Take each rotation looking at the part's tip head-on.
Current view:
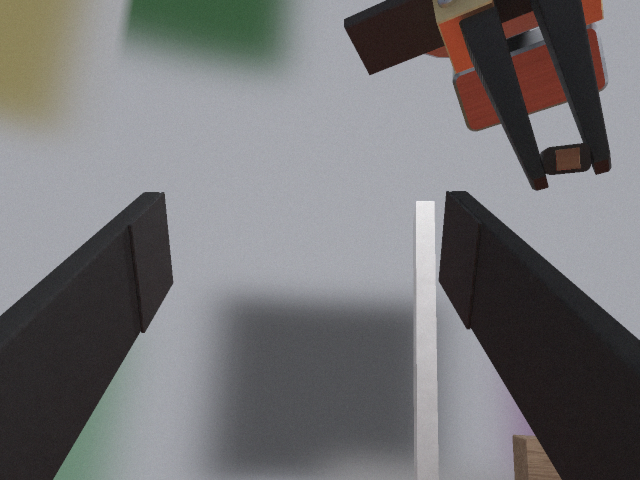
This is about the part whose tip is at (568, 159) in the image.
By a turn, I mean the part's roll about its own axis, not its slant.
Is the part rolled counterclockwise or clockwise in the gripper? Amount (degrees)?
Clockwise, 11°
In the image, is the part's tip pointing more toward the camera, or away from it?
Toward
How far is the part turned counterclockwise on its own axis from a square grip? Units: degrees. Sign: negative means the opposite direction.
-11
